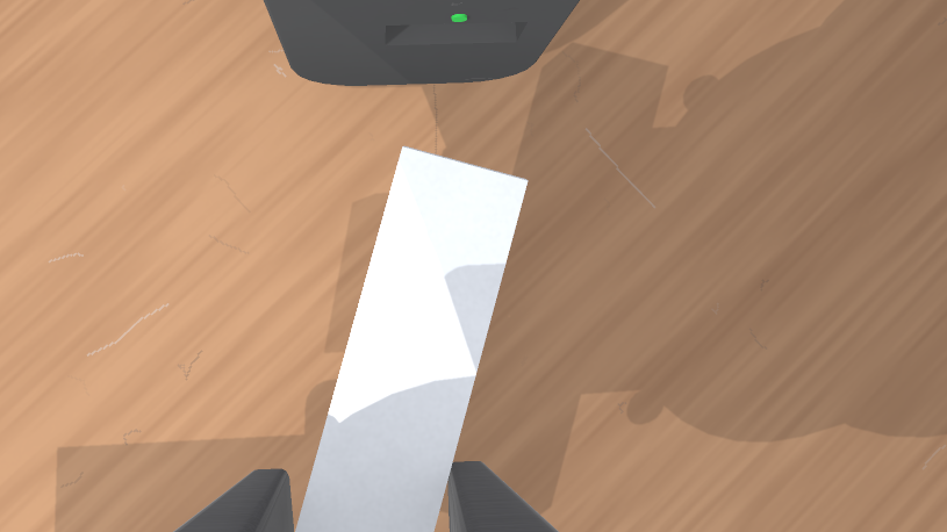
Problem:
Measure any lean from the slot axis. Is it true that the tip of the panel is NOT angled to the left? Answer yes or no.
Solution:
yes
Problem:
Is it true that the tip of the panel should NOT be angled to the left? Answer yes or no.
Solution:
no
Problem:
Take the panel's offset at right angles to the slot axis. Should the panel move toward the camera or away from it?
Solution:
away
